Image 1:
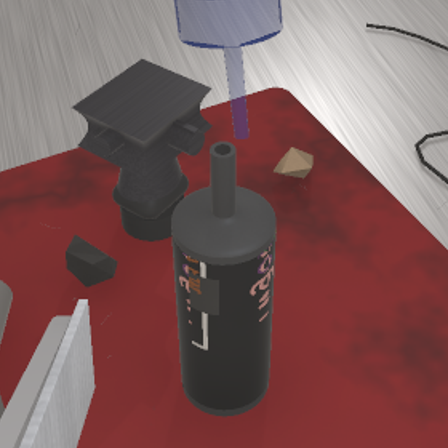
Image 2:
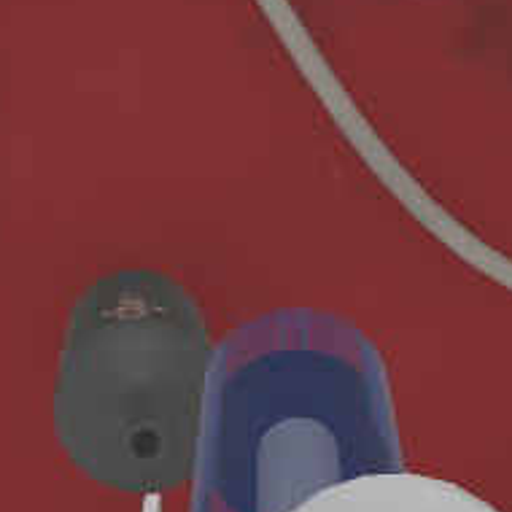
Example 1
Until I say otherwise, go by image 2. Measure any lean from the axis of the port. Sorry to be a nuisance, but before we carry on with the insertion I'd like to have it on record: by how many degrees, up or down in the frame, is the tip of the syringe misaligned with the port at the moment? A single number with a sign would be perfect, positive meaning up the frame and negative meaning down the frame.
+13°

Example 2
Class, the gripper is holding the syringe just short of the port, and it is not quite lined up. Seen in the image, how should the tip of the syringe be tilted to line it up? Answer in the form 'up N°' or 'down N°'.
down 13°

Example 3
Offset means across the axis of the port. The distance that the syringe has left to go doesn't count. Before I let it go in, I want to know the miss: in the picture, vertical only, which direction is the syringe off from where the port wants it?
Up

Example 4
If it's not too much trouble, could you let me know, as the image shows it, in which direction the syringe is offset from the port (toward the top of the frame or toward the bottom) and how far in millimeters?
Toward the top of the frame, 24 mm

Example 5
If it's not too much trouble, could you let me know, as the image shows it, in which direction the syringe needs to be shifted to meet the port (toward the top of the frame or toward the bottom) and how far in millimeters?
Toward the bottom of the frame, 24 mm

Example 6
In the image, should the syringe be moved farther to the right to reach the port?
No

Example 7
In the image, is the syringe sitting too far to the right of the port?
Yes

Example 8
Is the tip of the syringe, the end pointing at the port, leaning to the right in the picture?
Yes
